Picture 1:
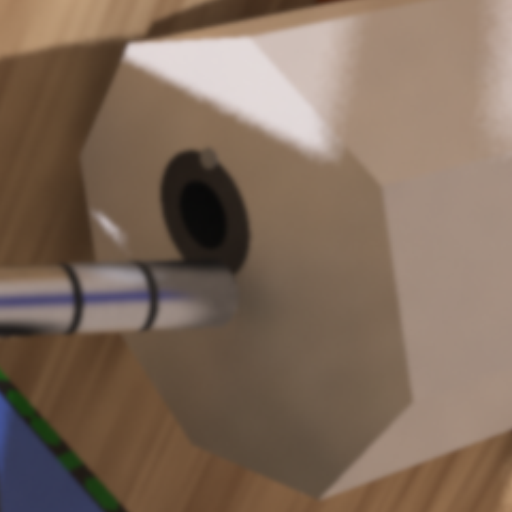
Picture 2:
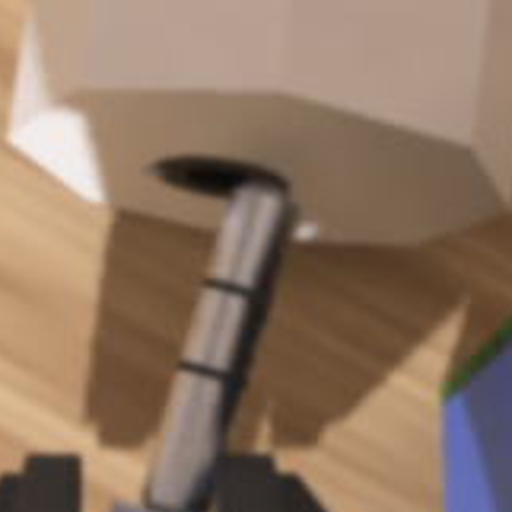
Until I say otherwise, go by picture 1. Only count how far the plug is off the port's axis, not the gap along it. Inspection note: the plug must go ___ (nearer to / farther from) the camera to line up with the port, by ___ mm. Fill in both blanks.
Farther from, 2 mm

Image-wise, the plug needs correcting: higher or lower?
Higher

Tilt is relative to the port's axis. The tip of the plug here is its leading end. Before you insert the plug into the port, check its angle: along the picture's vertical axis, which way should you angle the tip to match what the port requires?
Up

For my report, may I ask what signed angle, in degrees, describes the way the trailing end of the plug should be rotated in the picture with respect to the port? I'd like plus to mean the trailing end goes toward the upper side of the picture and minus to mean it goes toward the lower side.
-11.4°
